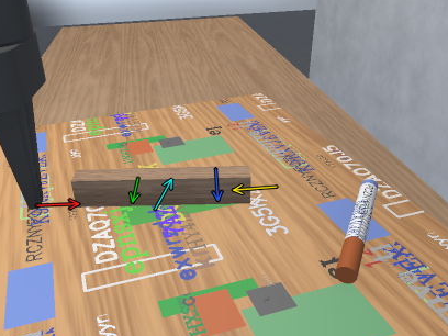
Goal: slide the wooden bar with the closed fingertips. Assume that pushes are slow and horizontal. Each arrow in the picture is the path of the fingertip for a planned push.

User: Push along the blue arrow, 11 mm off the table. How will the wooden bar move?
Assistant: It slides, and turns clockwise by about 25° (seen from above).
